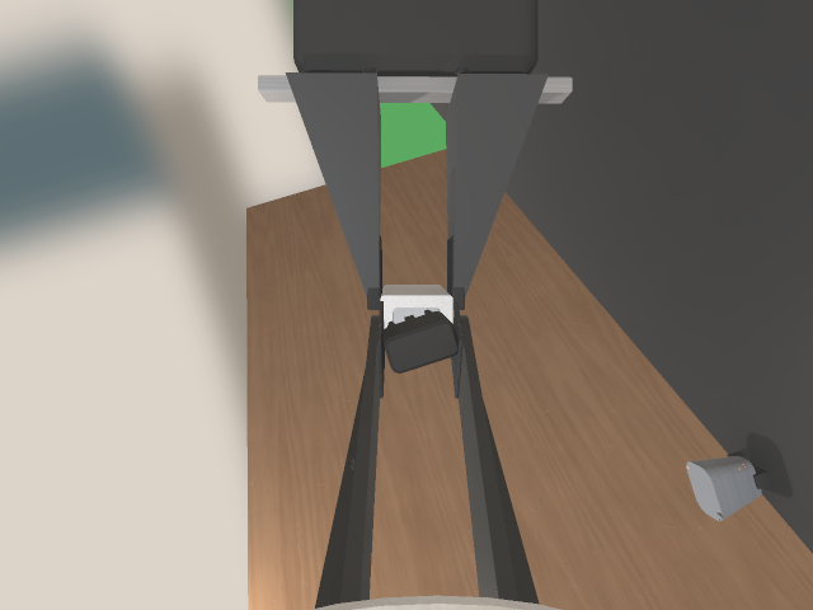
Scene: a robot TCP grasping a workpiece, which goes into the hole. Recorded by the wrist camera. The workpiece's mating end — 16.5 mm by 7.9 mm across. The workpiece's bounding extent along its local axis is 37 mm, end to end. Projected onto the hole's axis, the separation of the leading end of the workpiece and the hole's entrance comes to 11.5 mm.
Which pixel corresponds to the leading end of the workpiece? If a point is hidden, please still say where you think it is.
(411, 326)
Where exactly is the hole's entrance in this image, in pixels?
(416, 319)
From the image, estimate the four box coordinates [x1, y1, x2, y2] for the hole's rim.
[392, 307, 440, 332]
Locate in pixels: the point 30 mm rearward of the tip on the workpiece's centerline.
(420, 342)
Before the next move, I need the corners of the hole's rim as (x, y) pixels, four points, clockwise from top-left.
(392, 307), (440, 307), (440, 332), (392, 332)
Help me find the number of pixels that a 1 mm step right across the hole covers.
2.7
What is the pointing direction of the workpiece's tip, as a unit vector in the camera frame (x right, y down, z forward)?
[-0.07, -0.12, 0.99]
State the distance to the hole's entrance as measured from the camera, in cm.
19.6 cm
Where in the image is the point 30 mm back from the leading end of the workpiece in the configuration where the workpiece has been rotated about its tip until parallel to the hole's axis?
(414, 342)
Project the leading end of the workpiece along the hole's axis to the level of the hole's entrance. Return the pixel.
(410, 321)
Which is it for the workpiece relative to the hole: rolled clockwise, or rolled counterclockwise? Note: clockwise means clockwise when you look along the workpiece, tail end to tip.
Counterclockwise
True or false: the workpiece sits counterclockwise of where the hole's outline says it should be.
True.
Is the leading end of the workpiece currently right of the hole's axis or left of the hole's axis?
Left
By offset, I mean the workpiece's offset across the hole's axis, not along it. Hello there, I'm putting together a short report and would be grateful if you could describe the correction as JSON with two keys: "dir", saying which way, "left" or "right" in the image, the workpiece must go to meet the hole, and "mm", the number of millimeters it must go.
{"dir": "right", "mm": 2}
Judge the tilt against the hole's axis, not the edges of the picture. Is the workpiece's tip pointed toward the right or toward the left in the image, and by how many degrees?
Toward the left, 3°
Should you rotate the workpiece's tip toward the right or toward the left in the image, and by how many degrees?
Toward the right, 3°
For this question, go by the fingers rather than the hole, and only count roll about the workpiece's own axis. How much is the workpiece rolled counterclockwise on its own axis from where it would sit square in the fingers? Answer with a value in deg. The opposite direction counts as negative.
+17
